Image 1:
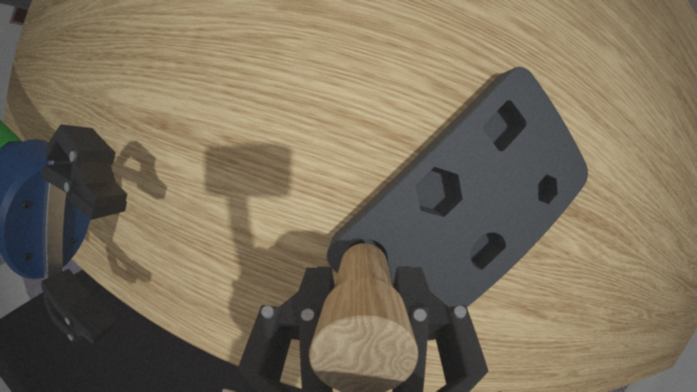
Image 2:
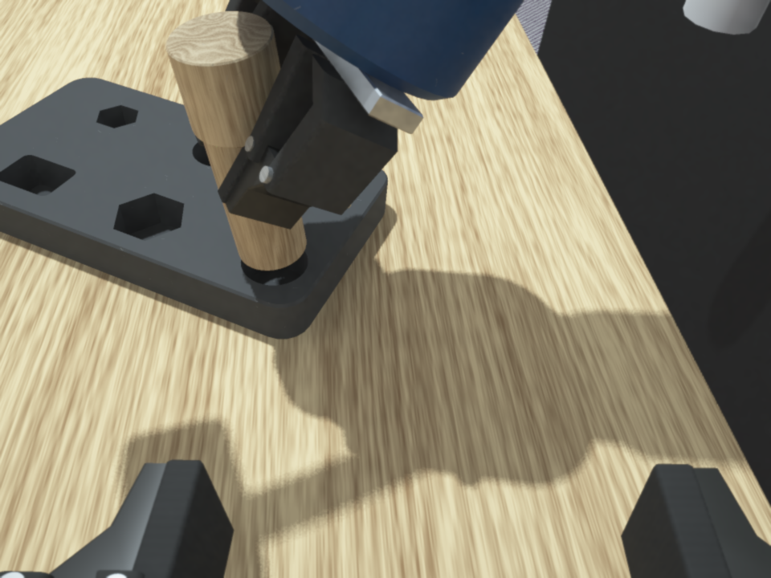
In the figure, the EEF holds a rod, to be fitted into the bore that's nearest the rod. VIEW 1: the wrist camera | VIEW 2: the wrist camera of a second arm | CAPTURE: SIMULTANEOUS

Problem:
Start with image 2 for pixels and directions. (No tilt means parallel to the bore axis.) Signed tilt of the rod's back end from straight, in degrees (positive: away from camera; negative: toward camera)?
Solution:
-2°

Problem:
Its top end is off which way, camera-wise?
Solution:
Toward the camera.

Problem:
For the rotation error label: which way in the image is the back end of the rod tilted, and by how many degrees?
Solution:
Left, 7°

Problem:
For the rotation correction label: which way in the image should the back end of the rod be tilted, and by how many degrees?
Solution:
Right, 7°

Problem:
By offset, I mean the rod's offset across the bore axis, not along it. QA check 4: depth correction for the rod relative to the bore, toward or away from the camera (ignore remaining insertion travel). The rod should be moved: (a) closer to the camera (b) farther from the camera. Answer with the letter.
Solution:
b

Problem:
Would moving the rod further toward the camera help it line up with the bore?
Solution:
No
